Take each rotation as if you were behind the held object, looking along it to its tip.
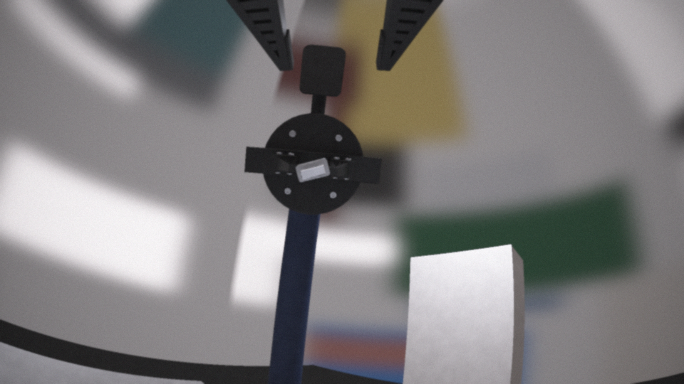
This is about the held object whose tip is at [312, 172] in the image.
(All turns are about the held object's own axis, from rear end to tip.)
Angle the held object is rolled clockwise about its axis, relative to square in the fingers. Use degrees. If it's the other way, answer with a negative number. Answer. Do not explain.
19
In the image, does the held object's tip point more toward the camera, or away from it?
toward
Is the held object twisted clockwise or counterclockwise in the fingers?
clockwise
